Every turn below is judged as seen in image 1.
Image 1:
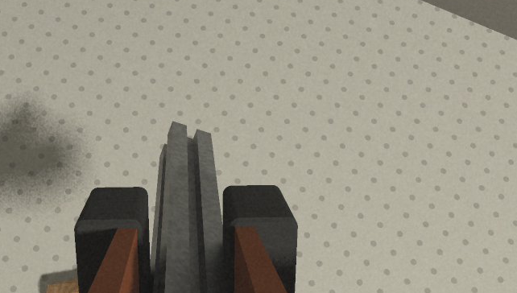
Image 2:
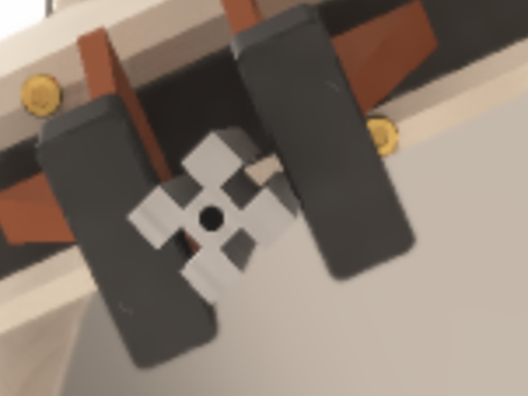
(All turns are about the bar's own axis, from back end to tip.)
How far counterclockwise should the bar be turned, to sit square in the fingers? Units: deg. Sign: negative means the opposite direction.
20
